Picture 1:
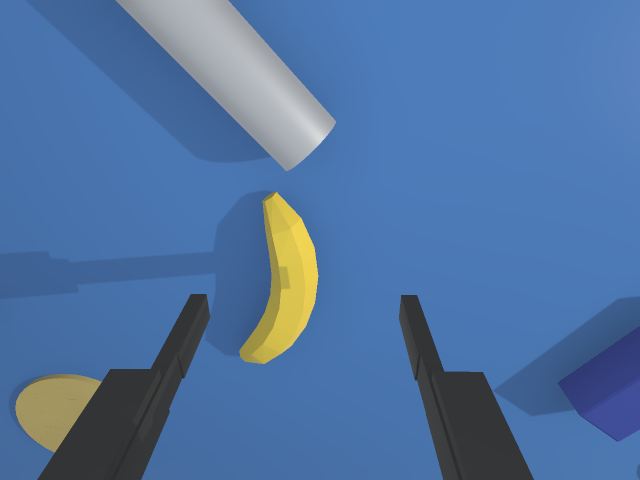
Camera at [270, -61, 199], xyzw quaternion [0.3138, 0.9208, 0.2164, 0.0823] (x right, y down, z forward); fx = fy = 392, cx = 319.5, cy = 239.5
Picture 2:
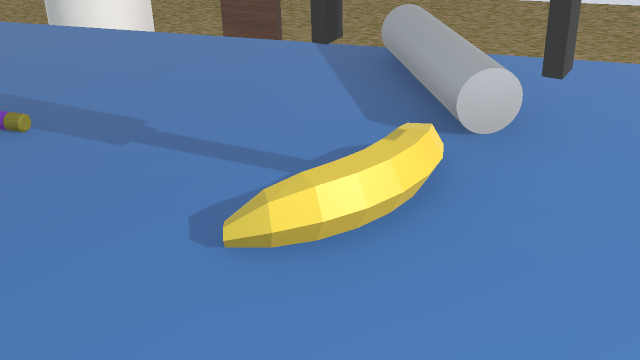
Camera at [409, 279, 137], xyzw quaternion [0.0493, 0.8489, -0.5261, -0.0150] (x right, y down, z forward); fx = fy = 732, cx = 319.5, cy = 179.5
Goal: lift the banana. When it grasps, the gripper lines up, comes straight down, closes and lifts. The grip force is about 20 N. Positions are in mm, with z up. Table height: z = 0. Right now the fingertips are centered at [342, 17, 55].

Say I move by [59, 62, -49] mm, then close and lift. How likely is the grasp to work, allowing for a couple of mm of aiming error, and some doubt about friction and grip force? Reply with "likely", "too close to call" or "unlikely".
unlikely

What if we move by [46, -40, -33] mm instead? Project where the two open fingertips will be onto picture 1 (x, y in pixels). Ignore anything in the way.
[108, 261] and [272, 261]

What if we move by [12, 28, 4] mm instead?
[230, 361] and [412, 363]
